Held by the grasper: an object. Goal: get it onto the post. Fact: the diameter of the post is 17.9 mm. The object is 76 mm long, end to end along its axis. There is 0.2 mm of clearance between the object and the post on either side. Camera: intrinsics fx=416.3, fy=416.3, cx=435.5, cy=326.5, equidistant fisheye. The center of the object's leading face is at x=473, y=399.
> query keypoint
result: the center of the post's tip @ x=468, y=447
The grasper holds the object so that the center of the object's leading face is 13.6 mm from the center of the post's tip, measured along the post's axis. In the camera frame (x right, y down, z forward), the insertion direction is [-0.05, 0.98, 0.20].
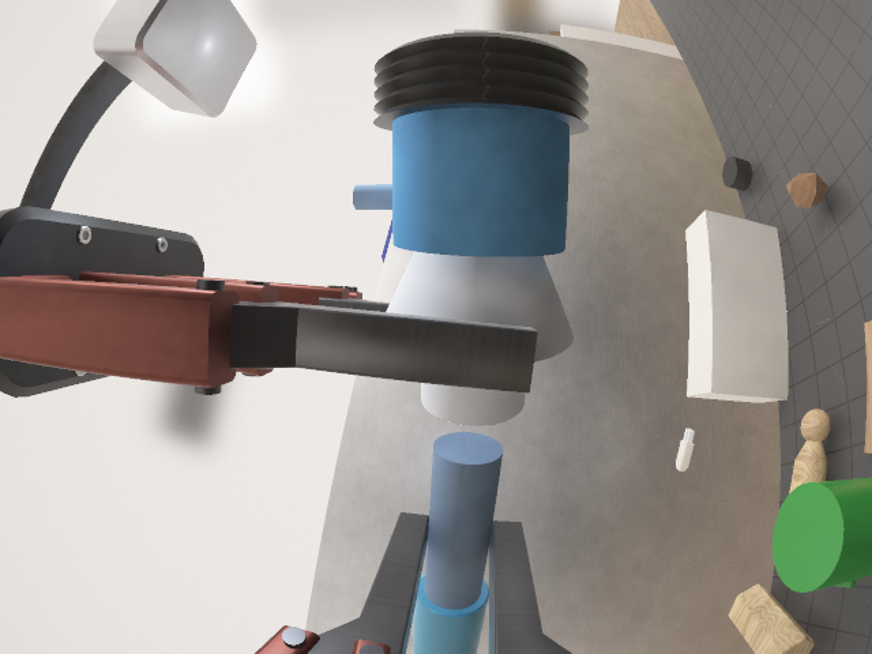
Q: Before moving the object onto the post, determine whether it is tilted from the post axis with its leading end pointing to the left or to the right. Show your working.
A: Leading end at x=473, y=399
50 mm back along its center line: x=480, y=184
If it were straight, that would be at x=488, y=187
The difference has a component of 7.6 px to the left
At about 4.59 px/mm, that's 7.6 / 4.59 = 1.7 mm
Its rear end leans asin(1.7 / 50) = 2° that way, so its leading end points to the right
Answer: right

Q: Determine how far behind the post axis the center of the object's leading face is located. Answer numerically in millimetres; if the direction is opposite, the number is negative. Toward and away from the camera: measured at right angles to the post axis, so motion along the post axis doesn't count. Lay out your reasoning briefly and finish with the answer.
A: Leading end at x=473, y=399, post at x=468, y=447
Gap along the axis ≈ 13.6 mm
Pushed straight on, it lands at x=468, y=448
Its miss has a component of 1.5 px toward the viewer
Scale that way ≈ 1.81 px/mm
Offset = 1.5 / 1.81 = 0.8 mm
Answer: -0.8

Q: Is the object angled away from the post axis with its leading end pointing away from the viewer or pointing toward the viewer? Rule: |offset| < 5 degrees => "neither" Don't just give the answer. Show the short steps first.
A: If it were straight, the object would be seen about 69° from end-on
It's seen about 61° from end-on
Its rear end leans 69 - 61 = 8° toward the viewer, so its leading end points away from the viewer
Answer: away

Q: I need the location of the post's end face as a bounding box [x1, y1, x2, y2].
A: [433, 432, 503, 464]

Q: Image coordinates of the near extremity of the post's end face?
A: x=466, y=464

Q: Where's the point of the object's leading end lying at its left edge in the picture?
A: x=422, y=396

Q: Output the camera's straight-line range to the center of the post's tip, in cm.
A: 10.8 cm
